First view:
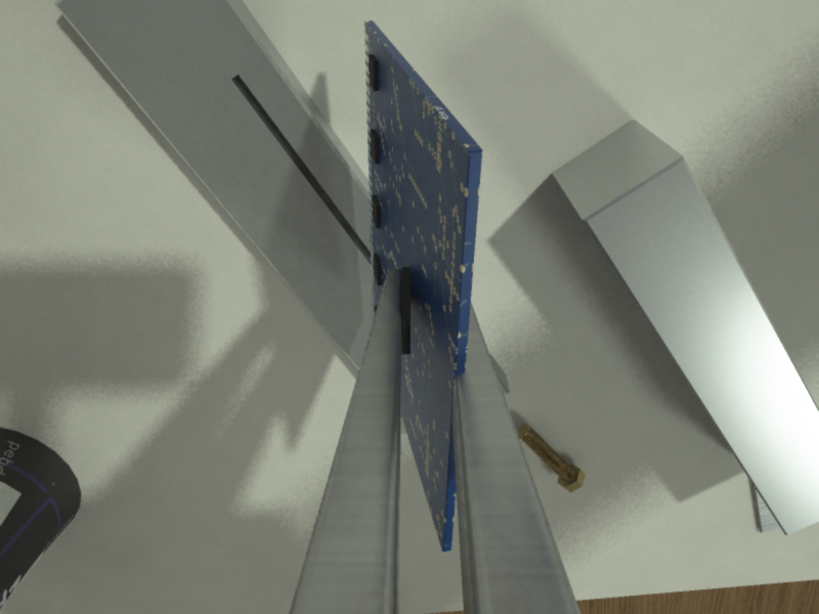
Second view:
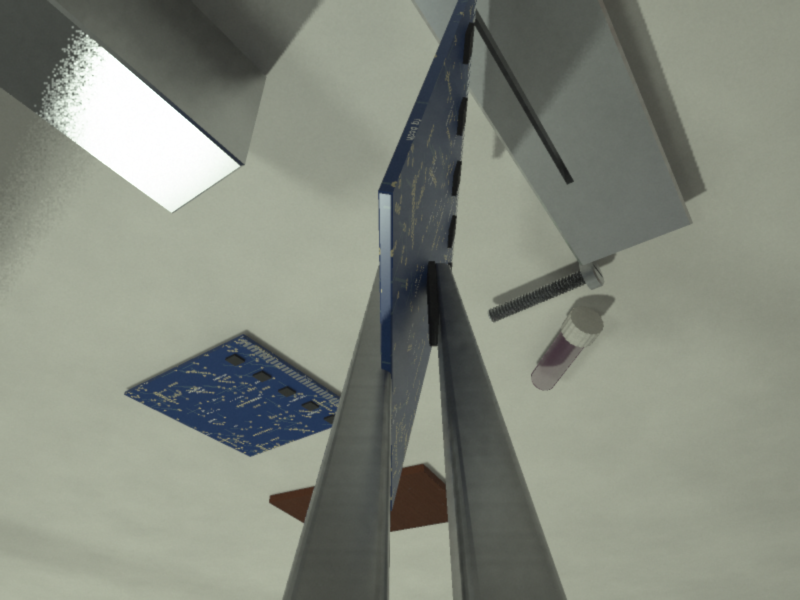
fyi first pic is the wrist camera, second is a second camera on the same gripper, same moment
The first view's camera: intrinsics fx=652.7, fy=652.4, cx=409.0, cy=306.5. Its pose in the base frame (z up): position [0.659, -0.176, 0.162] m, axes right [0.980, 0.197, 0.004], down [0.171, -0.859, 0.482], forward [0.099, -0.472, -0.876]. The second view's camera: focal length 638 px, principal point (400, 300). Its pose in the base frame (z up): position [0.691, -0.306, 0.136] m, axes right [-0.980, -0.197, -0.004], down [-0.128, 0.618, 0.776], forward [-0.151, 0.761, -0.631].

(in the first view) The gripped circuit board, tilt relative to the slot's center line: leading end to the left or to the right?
Left

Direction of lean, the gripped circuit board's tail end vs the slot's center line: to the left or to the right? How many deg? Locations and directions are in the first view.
Right, 13.3°

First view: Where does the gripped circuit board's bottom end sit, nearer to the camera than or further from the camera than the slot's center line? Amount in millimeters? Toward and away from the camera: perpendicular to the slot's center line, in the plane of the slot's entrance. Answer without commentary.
Nearer, 10 mm

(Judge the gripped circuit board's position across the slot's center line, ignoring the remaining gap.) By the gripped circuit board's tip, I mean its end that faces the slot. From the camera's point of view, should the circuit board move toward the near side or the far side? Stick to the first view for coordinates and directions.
Toward the far side.

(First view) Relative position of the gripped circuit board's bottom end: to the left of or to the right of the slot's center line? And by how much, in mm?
Right, 9 mm

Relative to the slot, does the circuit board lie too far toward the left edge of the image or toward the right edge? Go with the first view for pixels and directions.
It lies too far toward the right edge.

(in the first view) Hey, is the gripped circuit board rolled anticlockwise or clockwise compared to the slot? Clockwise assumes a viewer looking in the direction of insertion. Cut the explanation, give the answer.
Clockwise

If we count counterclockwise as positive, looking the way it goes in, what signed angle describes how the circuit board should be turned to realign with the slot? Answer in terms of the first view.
33.1°

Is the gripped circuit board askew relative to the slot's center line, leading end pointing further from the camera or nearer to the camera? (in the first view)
Nearer

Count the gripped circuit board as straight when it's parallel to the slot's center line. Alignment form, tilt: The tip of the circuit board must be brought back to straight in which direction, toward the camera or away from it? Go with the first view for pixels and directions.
The tip must be brought back 2.4° away from the camera.
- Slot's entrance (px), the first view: (329, 203)
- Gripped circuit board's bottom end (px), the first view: (372, 189)
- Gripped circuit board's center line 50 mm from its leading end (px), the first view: (425, 315)
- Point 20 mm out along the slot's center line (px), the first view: (319, 234)
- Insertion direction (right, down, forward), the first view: [0.00, -0.48, 0.88]
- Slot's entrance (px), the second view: (511, 79)
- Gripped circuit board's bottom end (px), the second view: (460, 142)
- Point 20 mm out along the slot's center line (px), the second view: (521, 134)
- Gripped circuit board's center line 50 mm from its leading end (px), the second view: (413, 301)
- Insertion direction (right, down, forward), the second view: [0.00, -0.78, 0.63]
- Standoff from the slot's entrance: 13 mm
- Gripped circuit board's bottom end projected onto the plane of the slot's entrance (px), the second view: (457, 108)
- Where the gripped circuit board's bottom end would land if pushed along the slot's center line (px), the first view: (374, 172)

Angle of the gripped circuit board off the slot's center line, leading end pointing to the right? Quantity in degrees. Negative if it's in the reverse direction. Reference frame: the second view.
10.7

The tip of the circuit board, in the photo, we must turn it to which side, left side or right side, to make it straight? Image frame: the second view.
left
